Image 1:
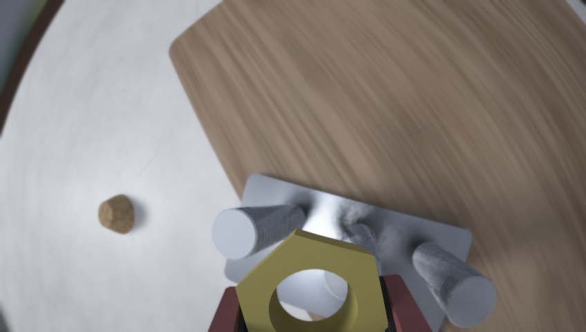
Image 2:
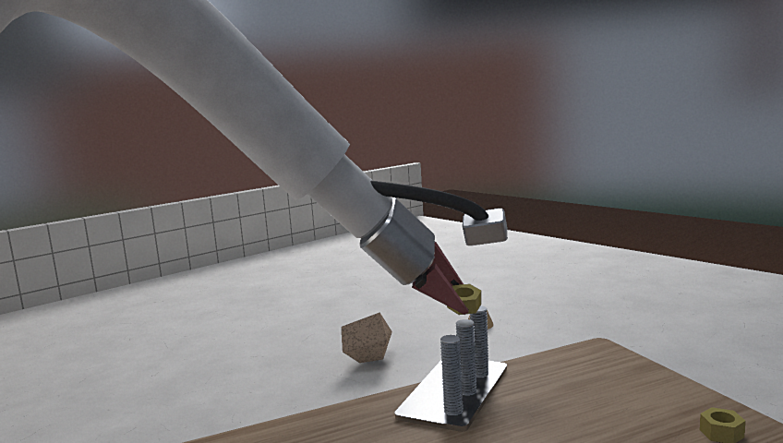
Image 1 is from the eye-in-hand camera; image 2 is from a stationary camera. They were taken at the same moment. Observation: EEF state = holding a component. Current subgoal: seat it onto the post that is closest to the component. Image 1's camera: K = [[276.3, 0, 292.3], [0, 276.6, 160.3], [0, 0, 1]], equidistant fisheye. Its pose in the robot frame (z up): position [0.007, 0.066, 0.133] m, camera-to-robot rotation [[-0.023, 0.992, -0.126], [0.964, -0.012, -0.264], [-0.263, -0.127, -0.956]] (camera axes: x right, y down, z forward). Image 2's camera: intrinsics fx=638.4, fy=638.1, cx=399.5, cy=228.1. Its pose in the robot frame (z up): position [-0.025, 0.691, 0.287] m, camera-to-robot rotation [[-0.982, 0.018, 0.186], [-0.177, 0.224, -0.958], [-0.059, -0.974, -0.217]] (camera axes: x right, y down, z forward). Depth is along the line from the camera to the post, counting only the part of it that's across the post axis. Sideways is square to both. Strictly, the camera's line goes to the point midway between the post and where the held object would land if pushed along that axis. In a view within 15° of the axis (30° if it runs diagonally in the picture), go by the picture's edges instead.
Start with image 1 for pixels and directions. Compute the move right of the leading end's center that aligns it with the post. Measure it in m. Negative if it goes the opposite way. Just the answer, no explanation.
+0.0096
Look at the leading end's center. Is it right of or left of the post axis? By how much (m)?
0.0096 m left
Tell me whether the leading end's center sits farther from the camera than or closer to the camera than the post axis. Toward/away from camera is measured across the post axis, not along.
farther
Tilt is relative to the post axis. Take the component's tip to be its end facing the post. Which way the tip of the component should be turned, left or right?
It should be turned to the right.
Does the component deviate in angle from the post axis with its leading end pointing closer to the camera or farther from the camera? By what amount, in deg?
6° farther
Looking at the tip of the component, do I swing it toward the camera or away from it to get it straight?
Toward
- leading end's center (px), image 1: (312, 289)
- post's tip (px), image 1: (352, 275)
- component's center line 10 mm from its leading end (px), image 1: (312, 301)
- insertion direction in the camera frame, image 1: [0.26, 0.13, 0.96]
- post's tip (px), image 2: (464, 322)
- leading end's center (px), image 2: (464, 306)
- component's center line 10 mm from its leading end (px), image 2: (464, 298)
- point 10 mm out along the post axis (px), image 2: (464, 313)
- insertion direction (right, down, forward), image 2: [0.06, 0.97, 0.22]
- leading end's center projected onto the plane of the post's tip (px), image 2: (464, 318)
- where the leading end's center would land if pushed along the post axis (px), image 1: (320, 276)
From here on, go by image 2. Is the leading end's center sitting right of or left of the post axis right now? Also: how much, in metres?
0.0002 m right
